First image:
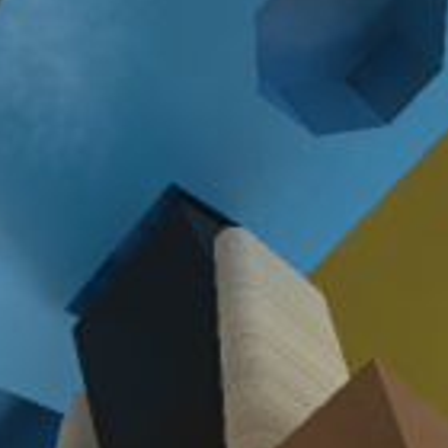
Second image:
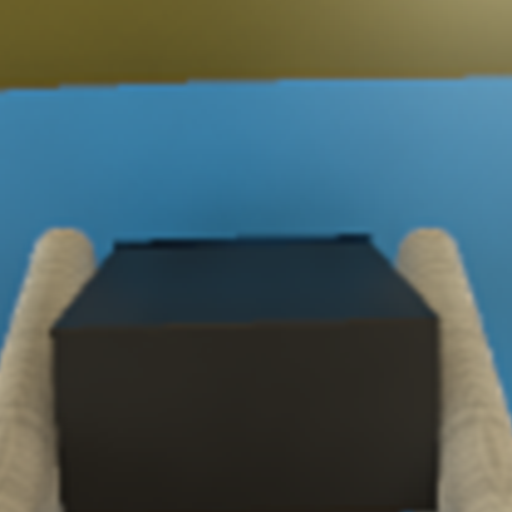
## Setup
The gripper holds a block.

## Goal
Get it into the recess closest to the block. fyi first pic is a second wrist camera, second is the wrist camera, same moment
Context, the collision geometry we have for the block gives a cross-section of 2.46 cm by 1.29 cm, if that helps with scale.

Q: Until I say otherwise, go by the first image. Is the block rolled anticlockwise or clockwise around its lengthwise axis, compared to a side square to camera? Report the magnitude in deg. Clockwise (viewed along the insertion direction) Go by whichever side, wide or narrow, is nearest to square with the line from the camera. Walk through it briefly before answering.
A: Across its leading end, its midline runs from (106, 344) to (214, 221)
Square to the camera, that would run from (76, 315) to (240, 255)
So it's rolled about 34° anticlockwise
Answer: 34° anticlockwise
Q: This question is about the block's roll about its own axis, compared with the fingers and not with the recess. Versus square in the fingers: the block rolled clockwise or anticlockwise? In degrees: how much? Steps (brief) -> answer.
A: Across its leading end, its midline runs from (106, 344) to (214, 221)
Square in the fingers, that would run from (104, 343) to (216, 222)
So it's rolled about 2° anticlockwise
Answer: 2° anticlockwise
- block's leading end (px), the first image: (158, 284)
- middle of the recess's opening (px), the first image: (151, 268)
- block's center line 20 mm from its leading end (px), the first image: (192, 378)
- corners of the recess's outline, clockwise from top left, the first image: (171, 181), (241, 226), (134, 345), (63, 310)
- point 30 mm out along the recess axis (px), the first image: (204, 410)
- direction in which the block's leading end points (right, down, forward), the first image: [-0.24, -0.66, 0.71]
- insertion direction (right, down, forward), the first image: [-0.24, -0.66, 0.71]
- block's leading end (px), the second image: (243, 313)
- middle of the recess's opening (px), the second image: (244, 306)
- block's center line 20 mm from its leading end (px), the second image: (245, 353)
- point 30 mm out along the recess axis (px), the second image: (245, 367)
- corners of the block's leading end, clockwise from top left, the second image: (111, 249), (371, 242), (373, 376), (117, 384)
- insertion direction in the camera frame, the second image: [0.00, -0.19, 0.98]
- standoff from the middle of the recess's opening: 4.3 mm
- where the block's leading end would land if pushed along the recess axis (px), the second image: (243, 306)
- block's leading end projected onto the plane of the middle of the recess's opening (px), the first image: (152, 267)
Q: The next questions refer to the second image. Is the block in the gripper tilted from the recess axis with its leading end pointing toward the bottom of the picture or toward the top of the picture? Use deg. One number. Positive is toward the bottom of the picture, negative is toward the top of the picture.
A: 0
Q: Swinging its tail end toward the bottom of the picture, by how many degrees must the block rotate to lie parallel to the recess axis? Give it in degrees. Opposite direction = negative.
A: 0
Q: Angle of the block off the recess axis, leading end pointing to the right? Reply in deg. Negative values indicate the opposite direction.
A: 0
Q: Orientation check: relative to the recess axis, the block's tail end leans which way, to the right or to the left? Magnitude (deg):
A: 0°
